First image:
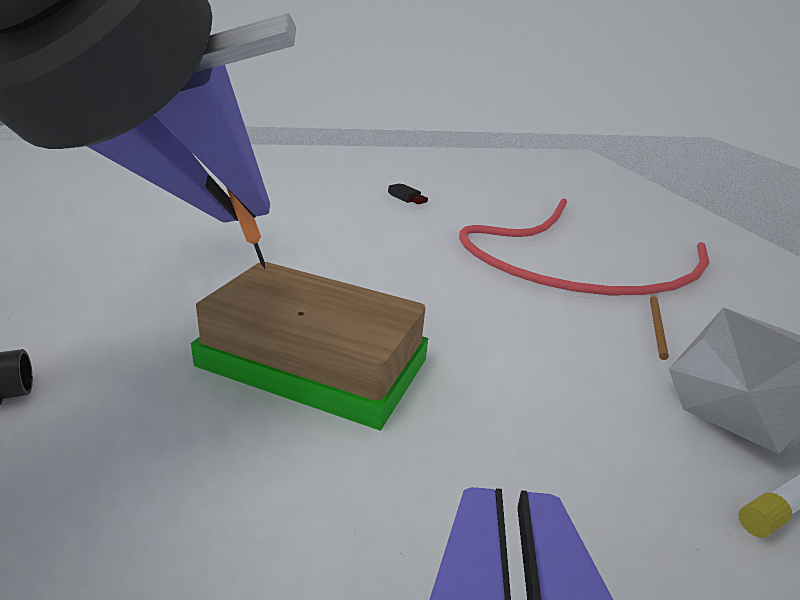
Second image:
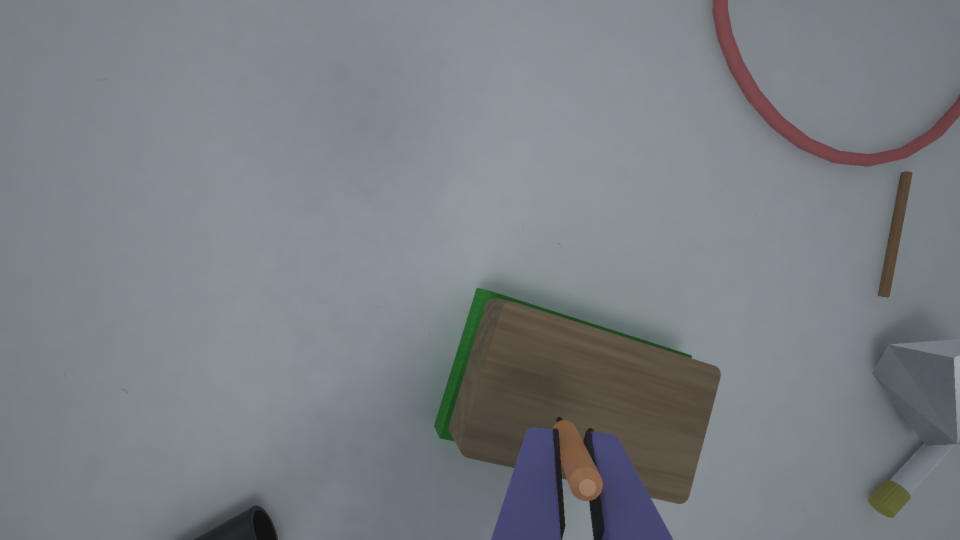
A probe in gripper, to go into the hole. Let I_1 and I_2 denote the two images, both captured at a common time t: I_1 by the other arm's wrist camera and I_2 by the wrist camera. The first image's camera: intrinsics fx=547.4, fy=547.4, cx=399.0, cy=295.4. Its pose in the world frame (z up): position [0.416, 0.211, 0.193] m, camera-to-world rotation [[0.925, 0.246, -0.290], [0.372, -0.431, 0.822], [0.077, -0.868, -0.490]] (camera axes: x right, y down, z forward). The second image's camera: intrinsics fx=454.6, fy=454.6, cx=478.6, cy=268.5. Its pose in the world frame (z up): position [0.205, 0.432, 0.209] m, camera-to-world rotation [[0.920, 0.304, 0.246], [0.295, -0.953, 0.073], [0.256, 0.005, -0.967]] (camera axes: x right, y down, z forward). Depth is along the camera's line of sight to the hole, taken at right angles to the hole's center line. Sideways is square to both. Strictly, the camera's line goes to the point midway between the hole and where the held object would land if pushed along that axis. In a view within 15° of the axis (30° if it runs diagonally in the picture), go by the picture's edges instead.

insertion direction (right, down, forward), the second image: [-0.26, -0.01, 0.97]
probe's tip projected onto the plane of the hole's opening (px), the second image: [540, 404]
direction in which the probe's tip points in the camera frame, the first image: [0.23, 0.88, 0.41]
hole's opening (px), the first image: [300, 313]

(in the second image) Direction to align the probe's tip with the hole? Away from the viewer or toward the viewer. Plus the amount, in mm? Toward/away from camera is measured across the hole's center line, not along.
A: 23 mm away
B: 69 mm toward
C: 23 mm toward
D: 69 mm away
A

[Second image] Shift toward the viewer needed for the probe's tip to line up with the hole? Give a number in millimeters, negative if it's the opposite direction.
-23
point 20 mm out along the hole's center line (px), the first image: [300, 275]
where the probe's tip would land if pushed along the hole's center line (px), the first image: [266, 296]
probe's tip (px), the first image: [265, 269]

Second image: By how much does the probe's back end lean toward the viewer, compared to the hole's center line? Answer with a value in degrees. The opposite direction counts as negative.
16
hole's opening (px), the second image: [590, 432]
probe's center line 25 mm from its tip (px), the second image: [569, 443]
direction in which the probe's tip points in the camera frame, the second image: [0.06, 0.05, 1.00]
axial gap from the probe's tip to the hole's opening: 15 mm
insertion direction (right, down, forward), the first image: [-0.08, 0.87, 0.49]
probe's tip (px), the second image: [558, 417]

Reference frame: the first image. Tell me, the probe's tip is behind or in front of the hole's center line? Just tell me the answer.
behind

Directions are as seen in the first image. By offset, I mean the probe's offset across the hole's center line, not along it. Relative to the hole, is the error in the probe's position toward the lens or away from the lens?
Away from the lens

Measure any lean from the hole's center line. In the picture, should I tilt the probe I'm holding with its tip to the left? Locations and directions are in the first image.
Yes

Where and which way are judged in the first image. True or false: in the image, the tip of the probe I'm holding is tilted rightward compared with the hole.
True
